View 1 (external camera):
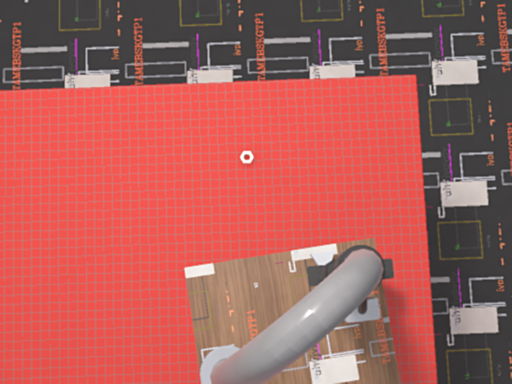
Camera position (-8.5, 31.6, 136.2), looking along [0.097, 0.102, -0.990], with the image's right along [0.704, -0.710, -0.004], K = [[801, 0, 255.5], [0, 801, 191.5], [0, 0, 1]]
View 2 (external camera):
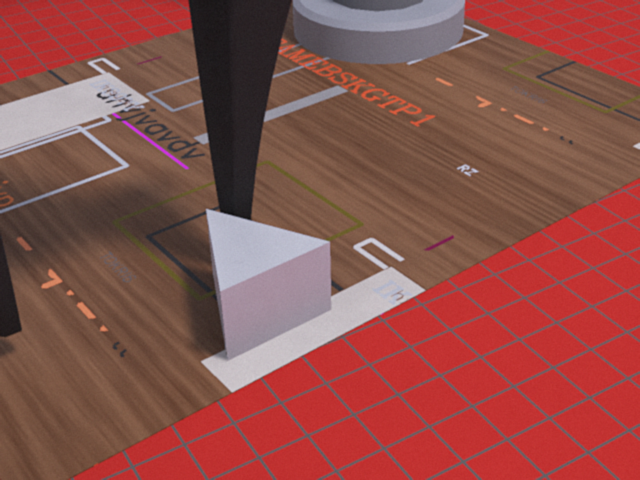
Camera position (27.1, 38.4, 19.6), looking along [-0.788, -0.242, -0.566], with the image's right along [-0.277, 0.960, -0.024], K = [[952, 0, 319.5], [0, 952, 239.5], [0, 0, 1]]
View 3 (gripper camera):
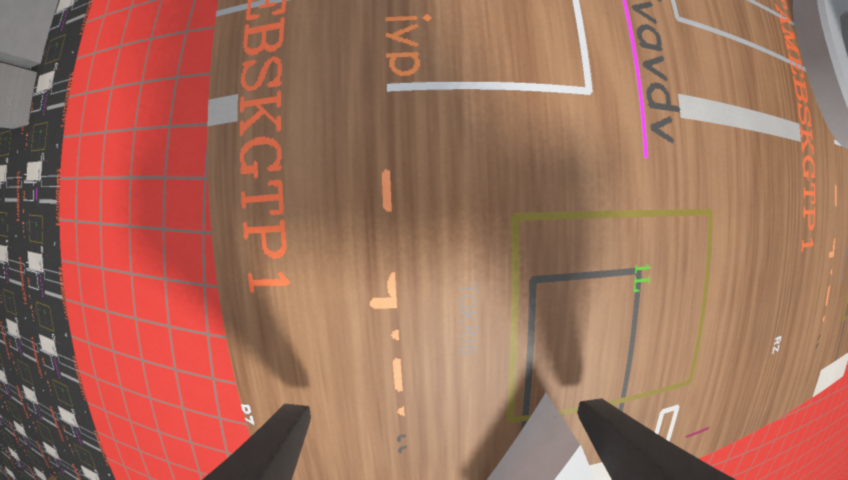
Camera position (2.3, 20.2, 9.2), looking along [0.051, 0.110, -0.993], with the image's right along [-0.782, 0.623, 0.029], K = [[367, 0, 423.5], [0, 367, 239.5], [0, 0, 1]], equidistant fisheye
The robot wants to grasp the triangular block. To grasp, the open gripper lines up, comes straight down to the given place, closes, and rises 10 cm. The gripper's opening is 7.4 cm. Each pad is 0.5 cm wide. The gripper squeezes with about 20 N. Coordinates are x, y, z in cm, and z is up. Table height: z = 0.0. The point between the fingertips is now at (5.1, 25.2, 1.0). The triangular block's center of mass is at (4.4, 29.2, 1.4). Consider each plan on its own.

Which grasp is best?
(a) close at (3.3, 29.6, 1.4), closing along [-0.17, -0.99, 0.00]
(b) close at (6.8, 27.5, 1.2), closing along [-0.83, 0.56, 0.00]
(a)
